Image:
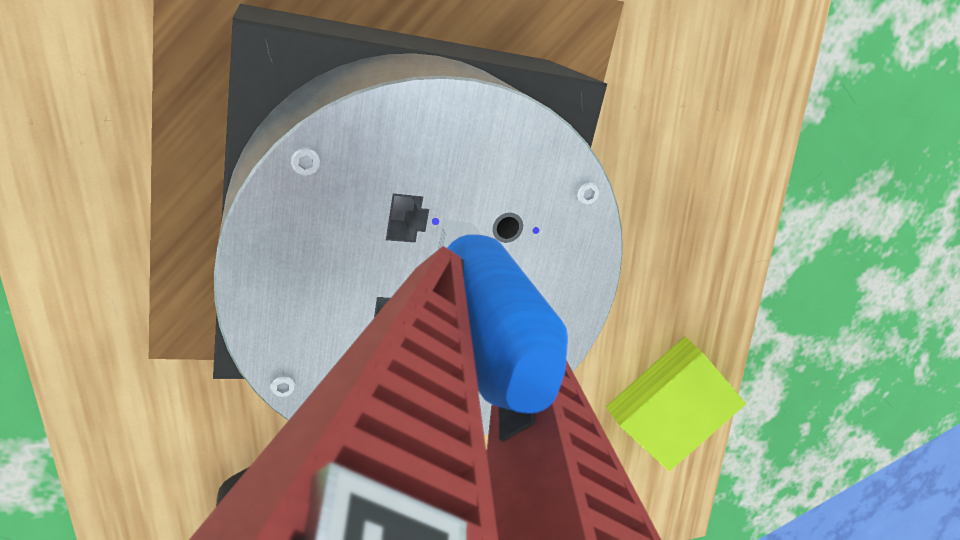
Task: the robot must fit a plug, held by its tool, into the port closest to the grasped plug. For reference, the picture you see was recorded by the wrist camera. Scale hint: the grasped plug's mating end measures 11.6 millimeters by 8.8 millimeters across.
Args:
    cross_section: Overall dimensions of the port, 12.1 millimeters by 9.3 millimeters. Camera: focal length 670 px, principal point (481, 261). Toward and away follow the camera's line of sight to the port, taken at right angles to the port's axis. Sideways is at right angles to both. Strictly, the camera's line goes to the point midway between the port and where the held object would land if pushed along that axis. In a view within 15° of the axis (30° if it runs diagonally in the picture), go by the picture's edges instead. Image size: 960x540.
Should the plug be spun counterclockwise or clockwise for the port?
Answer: Counterclockwise
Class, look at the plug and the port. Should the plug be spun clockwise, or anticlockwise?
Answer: anticlockwise
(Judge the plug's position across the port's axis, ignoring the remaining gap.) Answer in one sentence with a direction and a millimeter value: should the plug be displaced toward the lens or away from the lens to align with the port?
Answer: It should be displaced 4.1 mm away from the lens.
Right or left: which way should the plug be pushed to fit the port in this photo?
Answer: It should be pushed to the left.
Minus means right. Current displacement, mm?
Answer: -6.9 mm
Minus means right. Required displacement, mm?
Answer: 6.9 mm
